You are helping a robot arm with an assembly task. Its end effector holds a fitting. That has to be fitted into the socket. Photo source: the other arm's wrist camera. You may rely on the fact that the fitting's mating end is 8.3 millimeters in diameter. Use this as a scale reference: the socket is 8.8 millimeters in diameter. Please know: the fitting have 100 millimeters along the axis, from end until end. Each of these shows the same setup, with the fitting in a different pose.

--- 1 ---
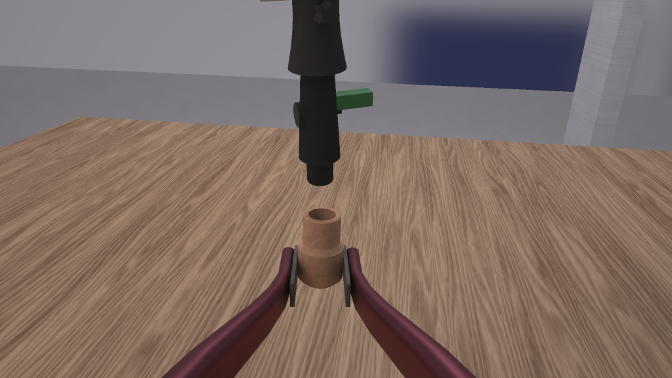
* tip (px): (320, 179)
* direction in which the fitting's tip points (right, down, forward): [0.01, 0.86, 0.51]

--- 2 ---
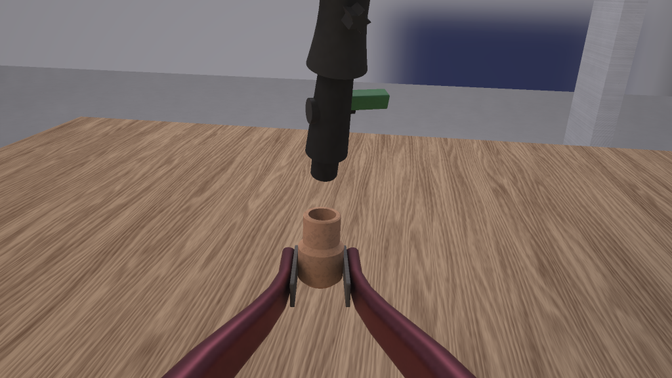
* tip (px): (323, 173)
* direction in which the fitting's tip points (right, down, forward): [-0.11, 0.78, 0.61]

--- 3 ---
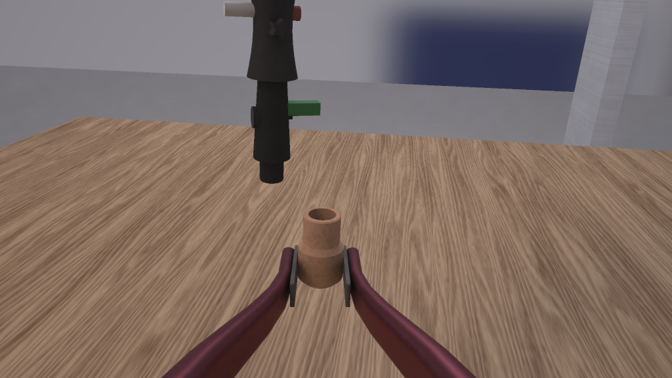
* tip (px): (271, 179)
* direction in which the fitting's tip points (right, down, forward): [-0.06, 0.92, 0.39]

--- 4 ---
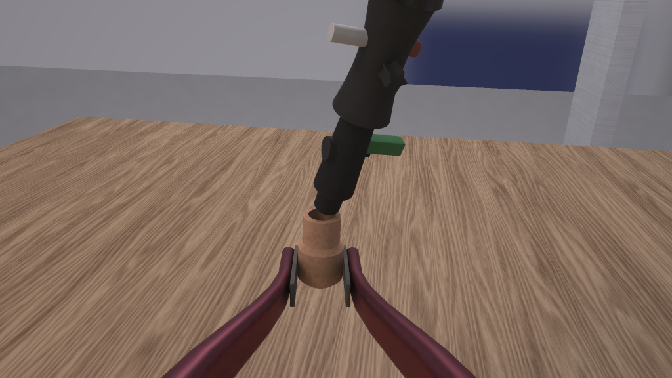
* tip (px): (326, 206)
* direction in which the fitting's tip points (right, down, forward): [-0.27, 0.74, 0.62]

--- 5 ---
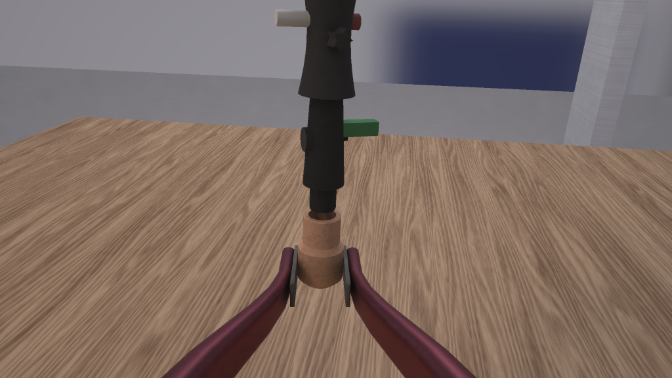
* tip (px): (322, 207)
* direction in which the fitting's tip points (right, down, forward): [-0.04, 0.92, 0.38]

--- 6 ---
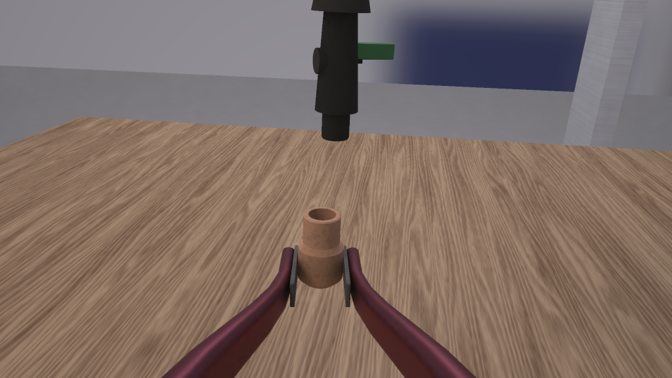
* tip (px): (335, 137)
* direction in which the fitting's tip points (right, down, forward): [-0.04, 0.92, 0.38]

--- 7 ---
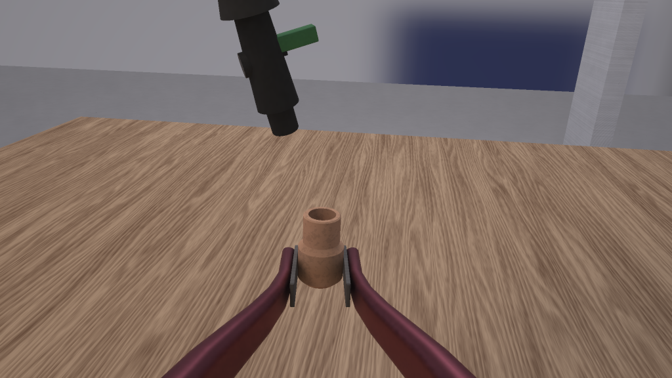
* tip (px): (285, 130)
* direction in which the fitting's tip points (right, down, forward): [0.21, 0.83, 0.52]

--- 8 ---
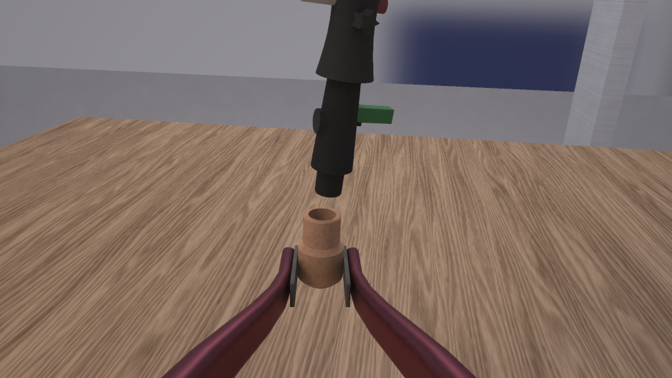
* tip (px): (327, 192)
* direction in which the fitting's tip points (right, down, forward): [-0.14, 0.91, 0.40]
